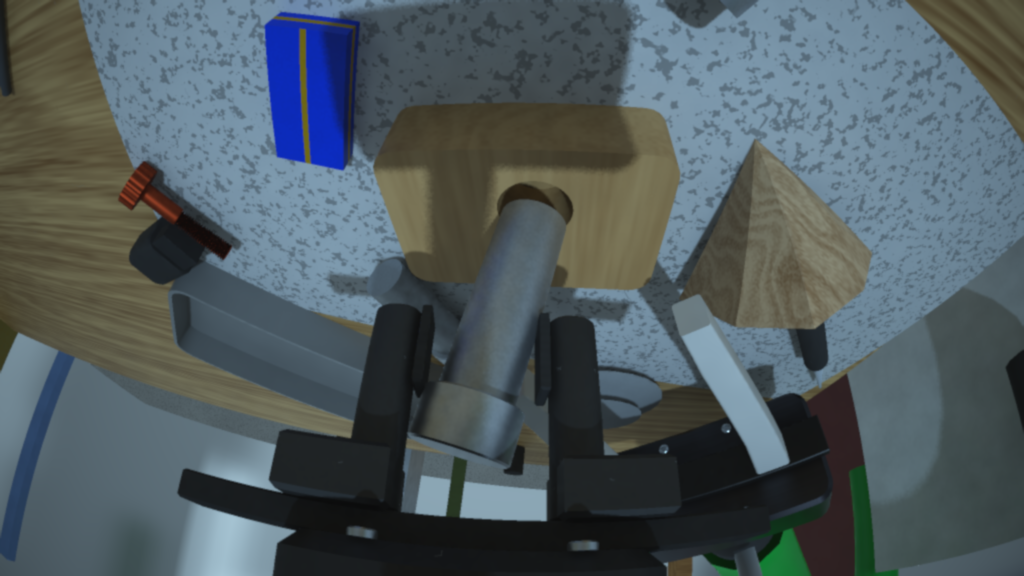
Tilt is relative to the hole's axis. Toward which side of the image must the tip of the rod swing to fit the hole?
Left
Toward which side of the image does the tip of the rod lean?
Right
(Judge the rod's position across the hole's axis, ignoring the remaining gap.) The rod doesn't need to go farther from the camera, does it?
No, it doesn't.
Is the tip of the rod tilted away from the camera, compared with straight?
No
